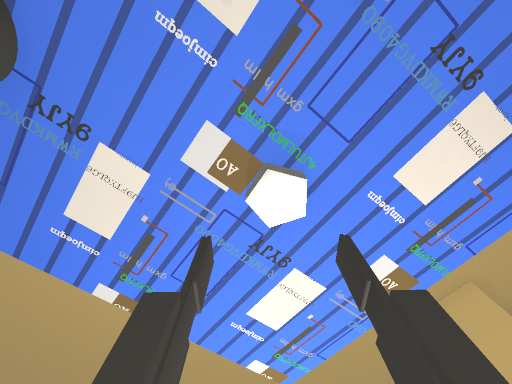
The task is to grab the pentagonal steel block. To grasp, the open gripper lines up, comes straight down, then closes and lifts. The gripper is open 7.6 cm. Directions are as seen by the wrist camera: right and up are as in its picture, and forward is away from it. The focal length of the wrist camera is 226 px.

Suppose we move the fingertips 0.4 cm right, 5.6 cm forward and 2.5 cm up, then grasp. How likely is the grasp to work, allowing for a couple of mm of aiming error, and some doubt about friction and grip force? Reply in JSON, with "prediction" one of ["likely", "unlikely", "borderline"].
{"prediction": "unlikely"}

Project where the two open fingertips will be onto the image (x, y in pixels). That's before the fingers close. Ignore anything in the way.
(229, 203) and (318, 201)

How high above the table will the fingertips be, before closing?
3.1 cm

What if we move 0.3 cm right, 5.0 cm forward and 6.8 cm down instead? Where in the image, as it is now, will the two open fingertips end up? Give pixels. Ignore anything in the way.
(228, 315) and (319, 315)

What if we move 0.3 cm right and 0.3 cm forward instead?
(217, 247) and (339, 246)

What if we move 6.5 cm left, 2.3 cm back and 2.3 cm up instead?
(77, 214) and (225, 212)

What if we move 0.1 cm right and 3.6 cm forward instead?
(223, 237) and (322, 236)
